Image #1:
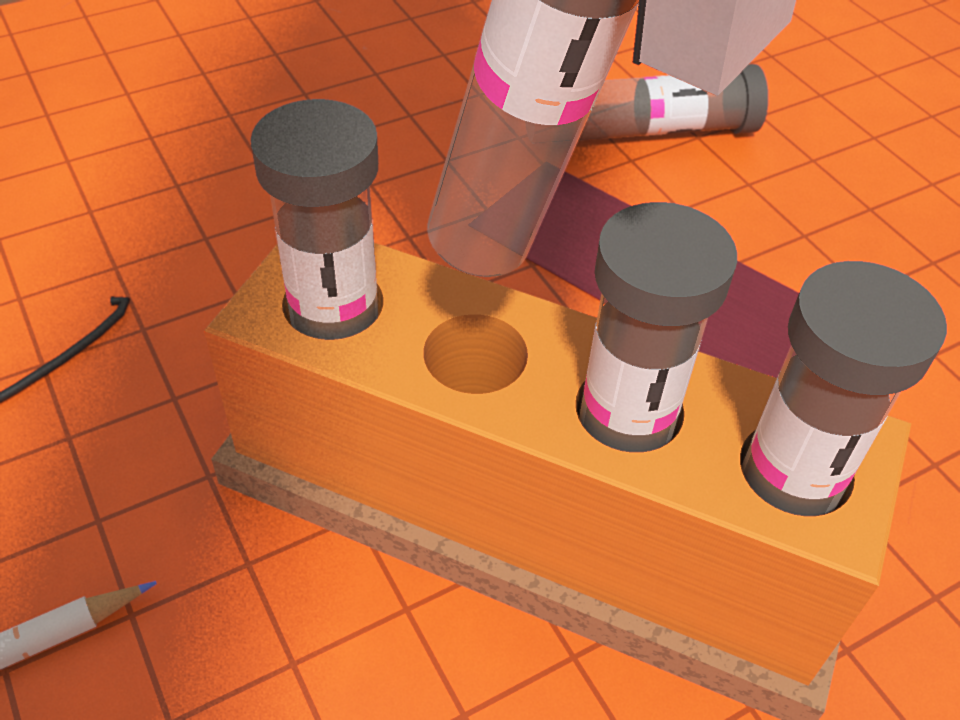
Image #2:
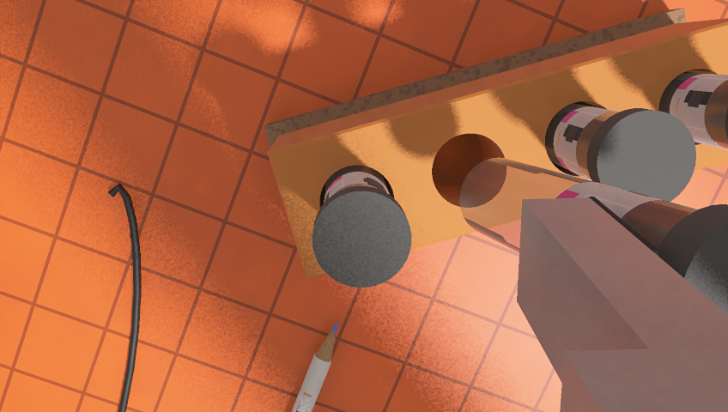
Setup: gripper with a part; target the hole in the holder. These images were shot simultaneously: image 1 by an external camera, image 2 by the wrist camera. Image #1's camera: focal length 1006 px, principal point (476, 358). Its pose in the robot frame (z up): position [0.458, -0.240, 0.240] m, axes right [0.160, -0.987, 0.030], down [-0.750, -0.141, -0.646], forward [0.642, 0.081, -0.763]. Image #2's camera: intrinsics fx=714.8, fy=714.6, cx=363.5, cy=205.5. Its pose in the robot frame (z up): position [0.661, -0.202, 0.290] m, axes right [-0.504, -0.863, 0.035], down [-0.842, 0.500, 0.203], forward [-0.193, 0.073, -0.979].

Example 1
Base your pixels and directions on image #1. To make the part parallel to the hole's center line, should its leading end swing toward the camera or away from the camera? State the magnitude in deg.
toward, 8 degrees
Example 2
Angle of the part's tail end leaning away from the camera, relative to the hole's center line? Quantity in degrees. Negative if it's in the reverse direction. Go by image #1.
-8
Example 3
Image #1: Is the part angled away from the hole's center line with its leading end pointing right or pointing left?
left
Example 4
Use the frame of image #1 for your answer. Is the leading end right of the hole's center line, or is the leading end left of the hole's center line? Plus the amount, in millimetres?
left, 1 mm
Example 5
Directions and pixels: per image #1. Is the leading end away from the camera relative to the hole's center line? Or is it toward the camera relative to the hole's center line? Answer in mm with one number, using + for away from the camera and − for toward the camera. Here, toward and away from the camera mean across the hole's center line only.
-1
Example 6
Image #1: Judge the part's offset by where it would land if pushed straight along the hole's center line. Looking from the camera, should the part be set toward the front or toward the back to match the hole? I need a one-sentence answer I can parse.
It should be set toward the back.
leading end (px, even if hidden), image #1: (478, 236)
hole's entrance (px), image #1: (475, 352)
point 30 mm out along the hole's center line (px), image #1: (479, 259)
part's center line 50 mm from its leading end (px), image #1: (547, 48)
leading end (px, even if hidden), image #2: (494, 196)
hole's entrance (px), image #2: (469, 170)
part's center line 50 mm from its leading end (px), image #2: (603, 237)
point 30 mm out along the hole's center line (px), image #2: (488, 187)
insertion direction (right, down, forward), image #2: [-0.04, -0.20, 0.98]
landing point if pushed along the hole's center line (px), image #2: (469, 174)
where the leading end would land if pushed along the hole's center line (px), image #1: (473, 355)
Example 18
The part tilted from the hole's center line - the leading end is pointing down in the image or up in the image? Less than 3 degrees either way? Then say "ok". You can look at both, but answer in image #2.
ok
